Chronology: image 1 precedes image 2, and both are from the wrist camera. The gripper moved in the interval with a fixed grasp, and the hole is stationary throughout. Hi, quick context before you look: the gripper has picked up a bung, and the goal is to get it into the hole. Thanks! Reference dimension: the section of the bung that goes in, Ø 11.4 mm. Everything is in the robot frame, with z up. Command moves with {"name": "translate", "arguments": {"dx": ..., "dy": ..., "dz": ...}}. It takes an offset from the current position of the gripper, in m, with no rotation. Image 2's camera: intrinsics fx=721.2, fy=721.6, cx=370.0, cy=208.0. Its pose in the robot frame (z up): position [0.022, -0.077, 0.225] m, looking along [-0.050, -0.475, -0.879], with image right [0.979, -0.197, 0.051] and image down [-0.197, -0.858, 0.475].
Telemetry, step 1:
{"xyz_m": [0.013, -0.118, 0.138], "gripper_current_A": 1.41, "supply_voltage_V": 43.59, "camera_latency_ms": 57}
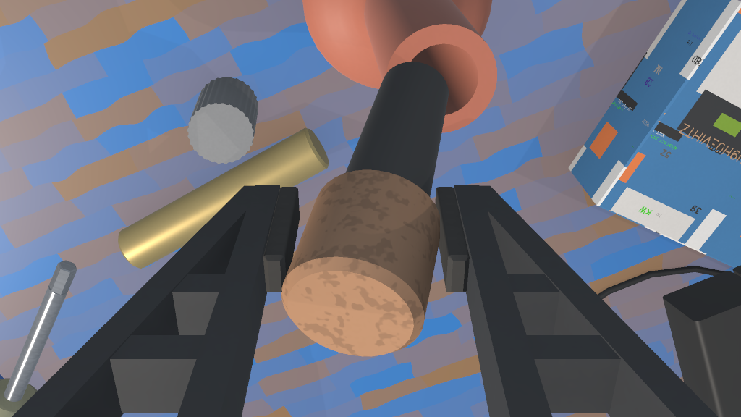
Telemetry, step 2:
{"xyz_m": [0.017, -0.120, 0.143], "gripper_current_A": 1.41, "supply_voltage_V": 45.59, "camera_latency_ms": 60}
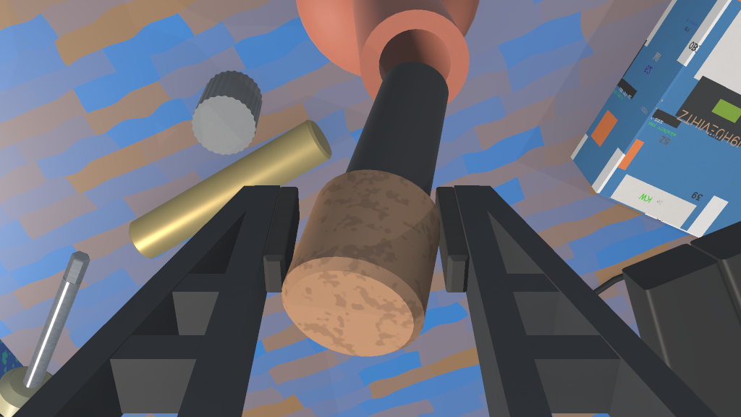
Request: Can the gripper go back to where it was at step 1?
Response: {"name": "translate", "arguments": {"dx": -0.004, "dy": 0.002, "dz": -0.005}}

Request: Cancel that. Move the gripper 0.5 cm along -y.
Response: {"name": "translate", "arguments": {"dx": 0.000, "dy": -0.005, "dz": 0.000}}
